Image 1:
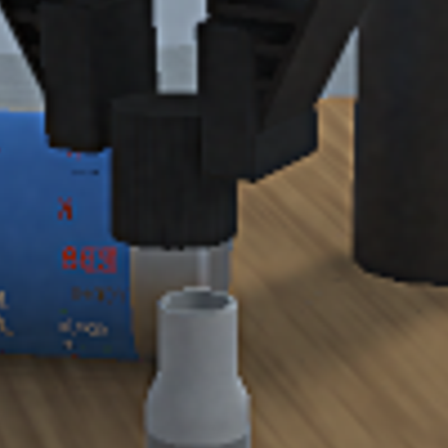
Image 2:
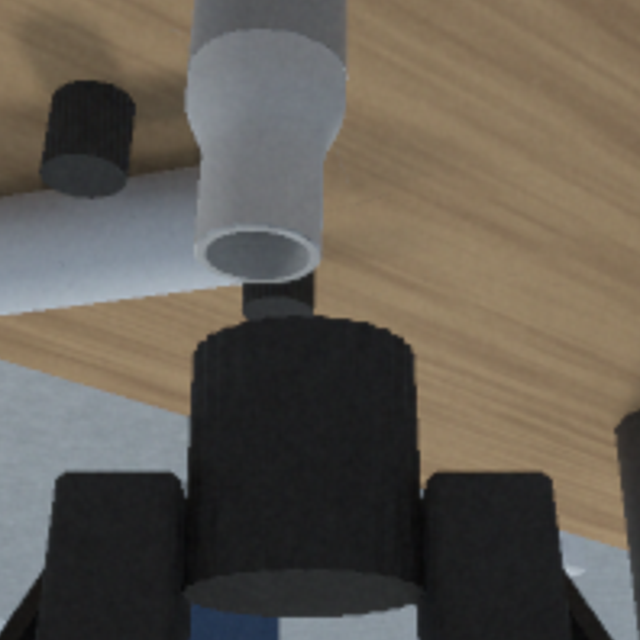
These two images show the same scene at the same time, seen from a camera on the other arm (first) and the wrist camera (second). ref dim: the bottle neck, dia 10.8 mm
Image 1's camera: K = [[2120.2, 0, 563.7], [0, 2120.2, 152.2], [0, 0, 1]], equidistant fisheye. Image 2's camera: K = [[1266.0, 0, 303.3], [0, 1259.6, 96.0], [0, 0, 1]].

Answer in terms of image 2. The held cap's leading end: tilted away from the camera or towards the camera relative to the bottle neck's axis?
towards

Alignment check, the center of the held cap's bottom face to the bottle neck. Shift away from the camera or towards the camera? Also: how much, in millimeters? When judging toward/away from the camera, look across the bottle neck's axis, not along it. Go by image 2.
away, 0.4 mm

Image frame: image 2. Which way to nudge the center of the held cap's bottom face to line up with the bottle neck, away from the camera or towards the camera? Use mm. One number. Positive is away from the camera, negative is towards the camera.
+0.4
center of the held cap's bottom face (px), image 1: x=172, y=233
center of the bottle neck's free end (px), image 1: x=197, y=301
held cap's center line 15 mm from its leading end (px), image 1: x=173, y=126
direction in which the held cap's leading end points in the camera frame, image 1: [-0.05, 0.98, 0.21]
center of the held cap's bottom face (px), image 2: x=303, y=357
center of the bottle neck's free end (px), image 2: x=257, y=256
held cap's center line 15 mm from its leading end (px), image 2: x=303, y=552
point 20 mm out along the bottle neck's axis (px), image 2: x=245, y=493
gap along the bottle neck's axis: 9.1 mm
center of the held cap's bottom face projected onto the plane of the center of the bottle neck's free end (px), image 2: x=306, y=256
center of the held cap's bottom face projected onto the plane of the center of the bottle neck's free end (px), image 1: x=172, y=296

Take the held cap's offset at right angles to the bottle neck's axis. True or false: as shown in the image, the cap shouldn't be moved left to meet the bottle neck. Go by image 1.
True

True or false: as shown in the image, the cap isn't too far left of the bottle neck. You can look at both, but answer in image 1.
False
